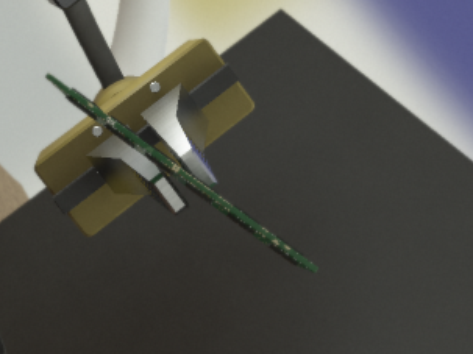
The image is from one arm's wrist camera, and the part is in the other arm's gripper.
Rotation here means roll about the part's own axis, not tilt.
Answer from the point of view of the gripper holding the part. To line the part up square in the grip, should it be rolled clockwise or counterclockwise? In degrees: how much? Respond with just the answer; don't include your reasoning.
Counterclockwise, 17°
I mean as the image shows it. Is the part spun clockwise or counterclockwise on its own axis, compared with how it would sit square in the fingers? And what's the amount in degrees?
Counterclockwise, 17°
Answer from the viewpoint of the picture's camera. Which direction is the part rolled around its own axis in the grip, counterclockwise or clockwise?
Counterclockwise
